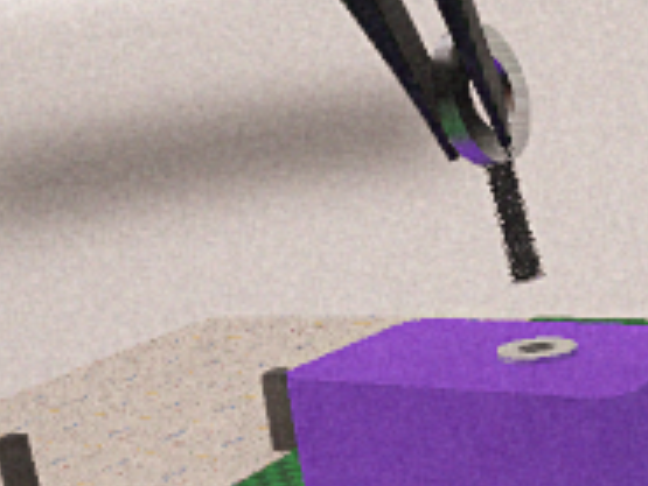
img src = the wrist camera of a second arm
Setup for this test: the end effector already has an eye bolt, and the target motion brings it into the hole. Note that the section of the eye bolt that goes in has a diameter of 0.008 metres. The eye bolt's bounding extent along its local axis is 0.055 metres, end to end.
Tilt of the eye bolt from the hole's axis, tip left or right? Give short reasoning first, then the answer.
Tip at x=528, y=280
30 mm back along its center line: x=493, y=140
If it were straight, that would be at x=519, y=136
The difference has a component of 26.1 px left
At about 4.9 px/mm, that's 26.1 / 4.9 = 5.3 mm
Its top leans asin(5.3 / 30) = 10° that way, so its tip points right
Final answer: Right

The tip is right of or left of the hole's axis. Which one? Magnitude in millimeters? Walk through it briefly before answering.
Tip at x=528, y=280, hole at x=536, y=347
Gap along the axis ≈ 14.5 mm
Pushed straight in, it lands at x=533, y=347
Its miss has a component of 3.2 px left
Scale that way ≈ 4.72 px/mm
Offset = 3.2 / 4.72 = 0.7 mm
Final answer: Left, 0.7 mm

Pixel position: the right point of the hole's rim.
x=556, y=345

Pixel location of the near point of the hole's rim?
x=537, y=352

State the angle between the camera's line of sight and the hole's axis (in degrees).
76°

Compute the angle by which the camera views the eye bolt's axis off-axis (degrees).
84°
